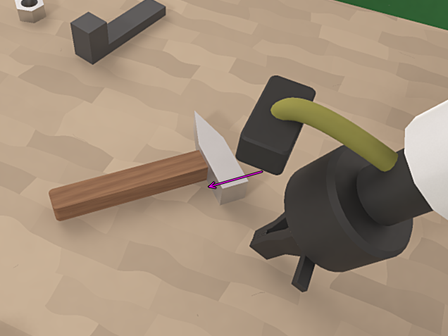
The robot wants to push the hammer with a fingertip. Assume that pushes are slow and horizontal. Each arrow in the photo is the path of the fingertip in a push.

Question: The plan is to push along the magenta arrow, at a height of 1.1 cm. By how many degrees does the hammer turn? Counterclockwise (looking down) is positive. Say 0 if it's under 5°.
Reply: -42
